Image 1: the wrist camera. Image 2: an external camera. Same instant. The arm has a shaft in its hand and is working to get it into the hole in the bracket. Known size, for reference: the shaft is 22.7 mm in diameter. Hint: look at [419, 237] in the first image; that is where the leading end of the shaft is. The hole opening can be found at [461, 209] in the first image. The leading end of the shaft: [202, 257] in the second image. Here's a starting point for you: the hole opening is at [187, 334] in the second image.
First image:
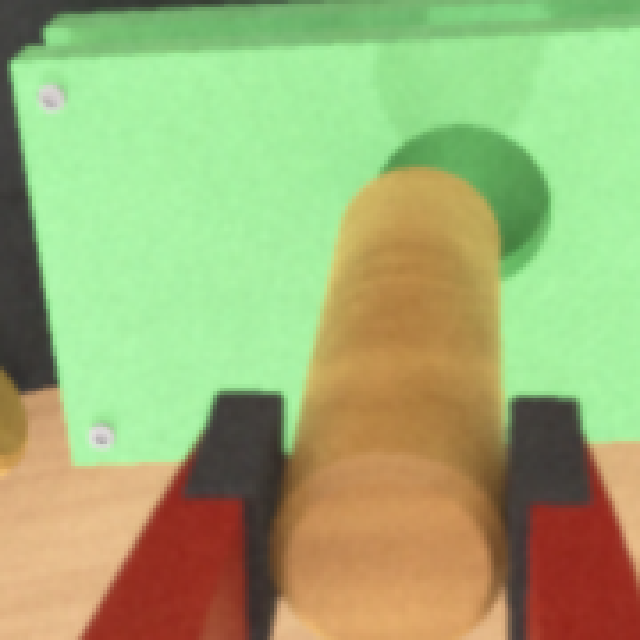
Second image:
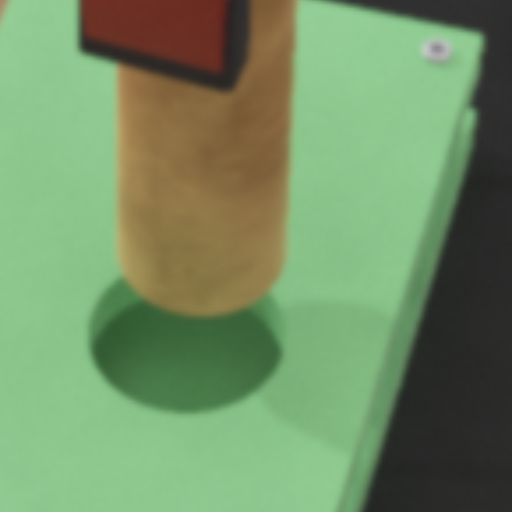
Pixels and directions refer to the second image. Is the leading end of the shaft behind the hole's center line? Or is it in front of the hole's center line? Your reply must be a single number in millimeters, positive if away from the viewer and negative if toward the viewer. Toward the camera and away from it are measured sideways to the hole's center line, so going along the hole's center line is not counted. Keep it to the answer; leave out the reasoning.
5.6
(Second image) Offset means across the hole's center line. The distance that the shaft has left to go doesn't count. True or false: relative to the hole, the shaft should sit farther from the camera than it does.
False
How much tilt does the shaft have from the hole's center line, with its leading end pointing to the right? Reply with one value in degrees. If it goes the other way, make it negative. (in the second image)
0
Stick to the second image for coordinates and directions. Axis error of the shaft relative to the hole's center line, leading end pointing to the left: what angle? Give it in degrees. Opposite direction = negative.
0
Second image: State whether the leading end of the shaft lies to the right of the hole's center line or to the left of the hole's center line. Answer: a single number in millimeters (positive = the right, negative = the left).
1.8
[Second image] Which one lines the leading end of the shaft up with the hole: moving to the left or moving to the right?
Left
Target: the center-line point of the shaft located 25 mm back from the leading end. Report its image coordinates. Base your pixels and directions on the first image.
[411, 321]
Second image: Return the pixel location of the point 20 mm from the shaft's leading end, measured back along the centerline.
[203, 162]
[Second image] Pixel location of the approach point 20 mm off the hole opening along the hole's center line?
[188, 242]
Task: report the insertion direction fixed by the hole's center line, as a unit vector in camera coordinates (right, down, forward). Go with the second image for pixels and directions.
[-0.07, 0.63, 0.77]
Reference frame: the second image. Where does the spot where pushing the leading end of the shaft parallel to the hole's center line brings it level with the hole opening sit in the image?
[201, 301]
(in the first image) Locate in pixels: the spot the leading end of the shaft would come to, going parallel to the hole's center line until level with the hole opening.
[421, 209]
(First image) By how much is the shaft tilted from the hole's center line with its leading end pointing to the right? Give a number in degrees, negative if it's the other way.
0
